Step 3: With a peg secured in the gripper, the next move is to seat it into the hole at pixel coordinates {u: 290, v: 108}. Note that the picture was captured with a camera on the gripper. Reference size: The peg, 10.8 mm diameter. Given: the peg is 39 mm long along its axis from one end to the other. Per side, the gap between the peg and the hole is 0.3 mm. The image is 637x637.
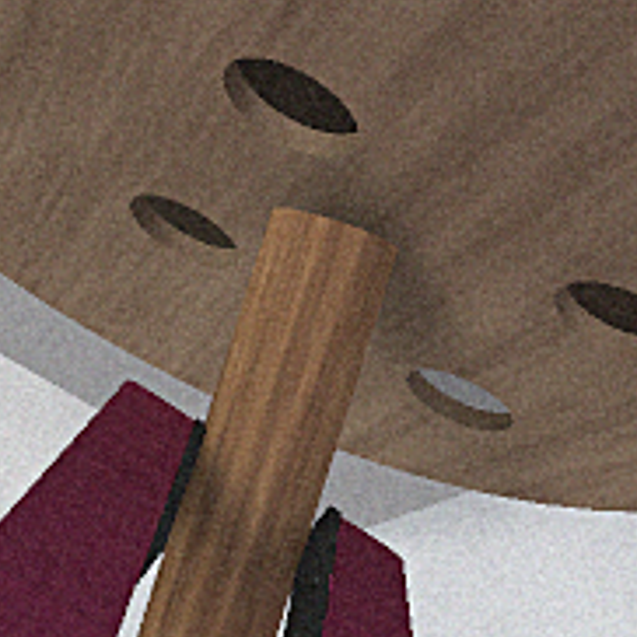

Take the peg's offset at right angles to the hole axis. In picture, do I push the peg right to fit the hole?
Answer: No
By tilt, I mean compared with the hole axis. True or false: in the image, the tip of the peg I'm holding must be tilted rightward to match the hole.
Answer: True
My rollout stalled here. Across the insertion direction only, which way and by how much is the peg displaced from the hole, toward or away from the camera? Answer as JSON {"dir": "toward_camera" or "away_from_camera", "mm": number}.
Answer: {"dir": "away_from_camera", "mm": 10.6}
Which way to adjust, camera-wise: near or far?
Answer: Near.
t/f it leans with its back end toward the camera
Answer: false
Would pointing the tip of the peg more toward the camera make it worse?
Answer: Yes
